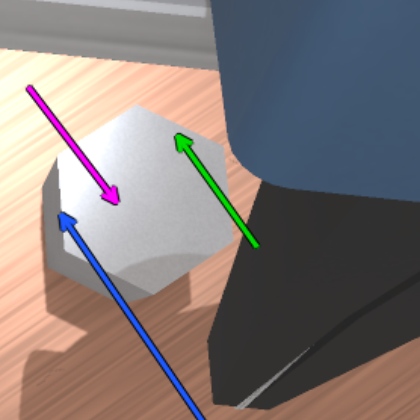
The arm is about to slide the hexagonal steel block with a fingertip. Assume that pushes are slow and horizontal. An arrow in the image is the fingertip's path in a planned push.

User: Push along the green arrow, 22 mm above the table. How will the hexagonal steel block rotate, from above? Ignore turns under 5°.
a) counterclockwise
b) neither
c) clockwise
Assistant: a

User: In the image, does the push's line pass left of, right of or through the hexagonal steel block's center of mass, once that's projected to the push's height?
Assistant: Right of it

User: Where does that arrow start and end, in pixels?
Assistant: From (256, 245) to (178, 136)
